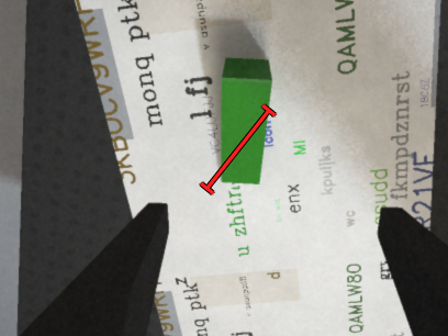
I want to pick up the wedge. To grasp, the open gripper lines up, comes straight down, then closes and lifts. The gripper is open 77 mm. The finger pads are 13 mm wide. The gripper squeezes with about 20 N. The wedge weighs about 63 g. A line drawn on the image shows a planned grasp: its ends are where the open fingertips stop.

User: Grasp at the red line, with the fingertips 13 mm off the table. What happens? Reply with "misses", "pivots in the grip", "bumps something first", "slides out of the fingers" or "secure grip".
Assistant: bumps something first
